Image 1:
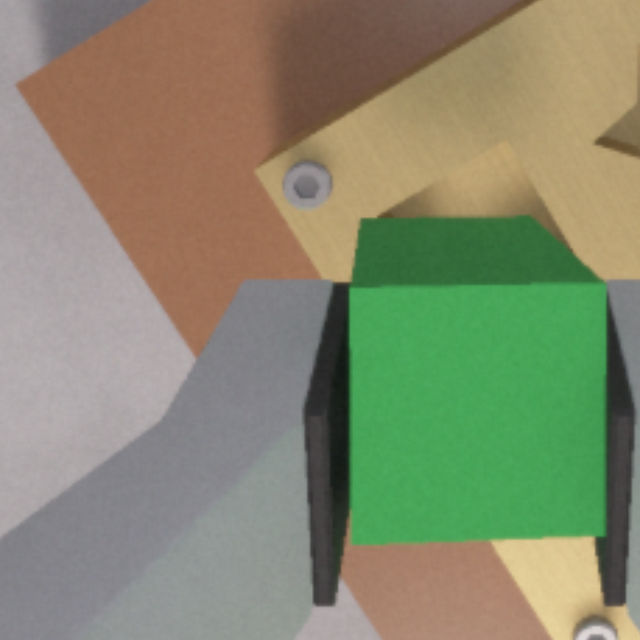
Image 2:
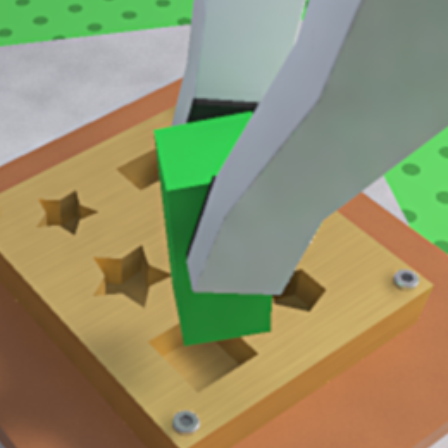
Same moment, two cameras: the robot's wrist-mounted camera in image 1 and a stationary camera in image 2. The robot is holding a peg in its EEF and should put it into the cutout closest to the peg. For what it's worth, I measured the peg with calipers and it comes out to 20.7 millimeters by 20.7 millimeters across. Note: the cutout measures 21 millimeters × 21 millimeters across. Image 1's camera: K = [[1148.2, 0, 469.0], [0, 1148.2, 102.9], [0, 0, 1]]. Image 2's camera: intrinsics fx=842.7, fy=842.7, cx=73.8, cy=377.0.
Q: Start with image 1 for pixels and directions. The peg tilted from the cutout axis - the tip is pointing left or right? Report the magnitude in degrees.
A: Left, 4 degrees

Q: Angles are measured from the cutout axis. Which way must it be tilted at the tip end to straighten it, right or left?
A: right

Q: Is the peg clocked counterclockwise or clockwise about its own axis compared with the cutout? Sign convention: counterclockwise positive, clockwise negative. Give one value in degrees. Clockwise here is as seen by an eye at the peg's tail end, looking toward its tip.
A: -31

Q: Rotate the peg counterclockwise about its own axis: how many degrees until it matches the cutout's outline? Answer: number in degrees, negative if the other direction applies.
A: 31

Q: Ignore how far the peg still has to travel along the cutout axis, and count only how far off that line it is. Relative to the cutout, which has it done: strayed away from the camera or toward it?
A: away

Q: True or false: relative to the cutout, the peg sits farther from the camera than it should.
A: True

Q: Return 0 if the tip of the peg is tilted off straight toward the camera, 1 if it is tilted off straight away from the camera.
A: 1

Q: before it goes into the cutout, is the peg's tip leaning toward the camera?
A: no

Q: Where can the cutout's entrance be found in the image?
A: (479,241)

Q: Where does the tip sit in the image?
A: (446,302)

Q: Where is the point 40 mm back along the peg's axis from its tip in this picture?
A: (473,391)

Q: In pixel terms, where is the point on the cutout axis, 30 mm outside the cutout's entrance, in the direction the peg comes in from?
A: (482,311)

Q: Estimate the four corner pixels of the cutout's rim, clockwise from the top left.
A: (376,216), (506,139), (582,266), (454,340)

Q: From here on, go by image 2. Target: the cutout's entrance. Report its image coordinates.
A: (203,347)

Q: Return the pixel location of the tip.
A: (220,308)

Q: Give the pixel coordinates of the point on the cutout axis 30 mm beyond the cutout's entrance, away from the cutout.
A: (213,271)

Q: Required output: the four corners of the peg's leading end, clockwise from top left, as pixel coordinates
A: (172,285), (253,271), (271,331), (184,346)

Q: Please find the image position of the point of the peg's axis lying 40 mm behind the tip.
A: (212,176)

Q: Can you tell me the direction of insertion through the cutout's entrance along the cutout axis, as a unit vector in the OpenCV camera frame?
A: [0.04, 0.58, 0.81]

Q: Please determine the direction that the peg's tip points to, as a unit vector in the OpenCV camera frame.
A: [0.17, 0.62, 0.76]

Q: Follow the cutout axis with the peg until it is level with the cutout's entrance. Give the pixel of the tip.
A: (212,359)

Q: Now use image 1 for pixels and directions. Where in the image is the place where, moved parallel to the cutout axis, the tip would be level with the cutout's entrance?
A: (449,253)
